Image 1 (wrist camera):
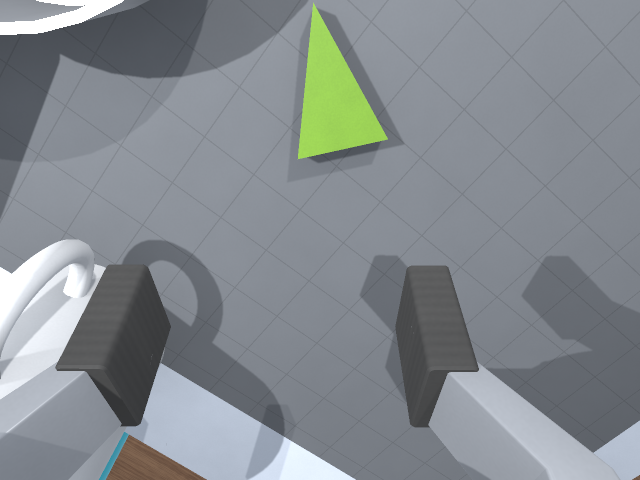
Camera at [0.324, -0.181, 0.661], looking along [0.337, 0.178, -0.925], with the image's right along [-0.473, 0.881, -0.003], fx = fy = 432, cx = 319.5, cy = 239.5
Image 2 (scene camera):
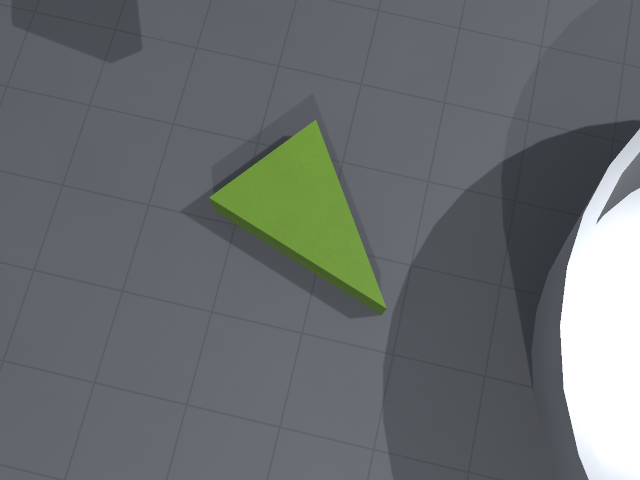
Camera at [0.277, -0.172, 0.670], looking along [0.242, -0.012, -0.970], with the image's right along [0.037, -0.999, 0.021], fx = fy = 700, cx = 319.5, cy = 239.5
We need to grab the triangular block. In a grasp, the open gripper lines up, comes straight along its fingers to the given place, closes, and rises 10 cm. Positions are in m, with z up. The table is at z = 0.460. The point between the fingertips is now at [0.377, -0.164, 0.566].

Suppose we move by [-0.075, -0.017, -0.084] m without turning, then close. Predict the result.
A finger catches its edge, and pushes it aside.

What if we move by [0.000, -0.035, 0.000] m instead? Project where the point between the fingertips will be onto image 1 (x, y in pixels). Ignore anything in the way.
[149, 237]

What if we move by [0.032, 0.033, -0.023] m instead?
[331, 375]

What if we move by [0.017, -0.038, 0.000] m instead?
[114, 289]

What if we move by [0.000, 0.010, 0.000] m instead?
[315, 312]

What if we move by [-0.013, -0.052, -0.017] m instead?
[125, 140]

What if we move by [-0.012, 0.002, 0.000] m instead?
[309, 263]
